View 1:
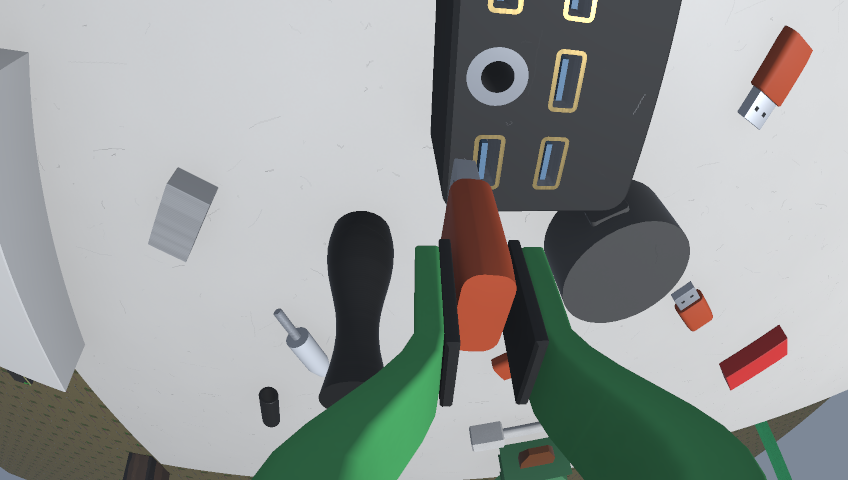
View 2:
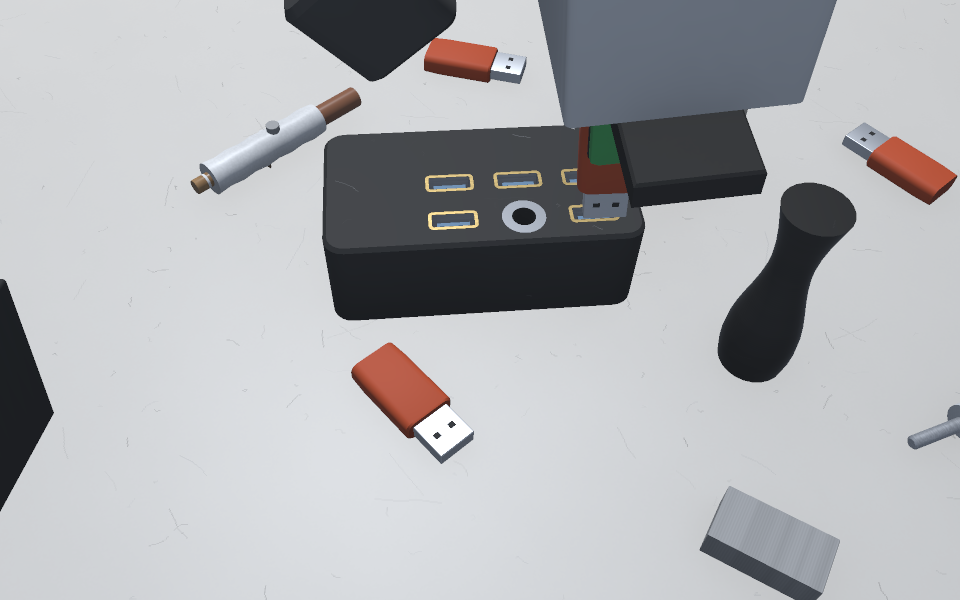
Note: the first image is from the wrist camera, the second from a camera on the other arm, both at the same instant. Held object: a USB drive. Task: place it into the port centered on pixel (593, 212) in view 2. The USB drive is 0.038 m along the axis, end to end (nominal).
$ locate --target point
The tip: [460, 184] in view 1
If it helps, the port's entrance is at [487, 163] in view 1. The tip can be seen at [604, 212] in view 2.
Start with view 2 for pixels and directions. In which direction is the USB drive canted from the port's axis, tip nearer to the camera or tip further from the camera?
further
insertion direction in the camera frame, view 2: [-0.03, 0.62, 0.79]
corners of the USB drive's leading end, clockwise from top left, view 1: [454, 157], [475, 160], [466, 209], [445, 207]
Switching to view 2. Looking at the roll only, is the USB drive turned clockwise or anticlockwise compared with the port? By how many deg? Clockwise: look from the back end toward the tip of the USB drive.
clockwise, 5°
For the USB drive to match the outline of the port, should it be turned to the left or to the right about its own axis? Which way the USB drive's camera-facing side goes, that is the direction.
right
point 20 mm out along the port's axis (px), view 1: [507, 217]
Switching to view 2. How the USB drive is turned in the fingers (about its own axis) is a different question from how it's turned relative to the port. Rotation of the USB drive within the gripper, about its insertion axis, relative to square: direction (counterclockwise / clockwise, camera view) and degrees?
clockwise, 5°
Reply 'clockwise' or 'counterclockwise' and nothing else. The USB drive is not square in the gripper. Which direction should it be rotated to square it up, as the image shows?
counterclockwise
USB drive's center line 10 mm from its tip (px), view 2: [606, 188]
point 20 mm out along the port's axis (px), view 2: [603, 162]
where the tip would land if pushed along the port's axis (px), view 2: [600, 230]
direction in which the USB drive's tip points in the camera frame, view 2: [0.05, 0.55, 0.83]
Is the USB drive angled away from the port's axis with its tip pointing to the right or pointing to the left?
right
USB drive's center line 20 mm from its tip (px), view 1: [469, 240]
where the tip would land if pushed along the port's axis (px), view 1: [455, 165]
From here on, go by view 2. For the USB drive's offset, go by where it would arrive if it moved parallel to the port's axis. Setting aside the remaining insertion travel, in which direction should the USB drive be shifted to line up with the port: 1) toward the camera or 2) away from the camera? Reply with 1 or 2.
2
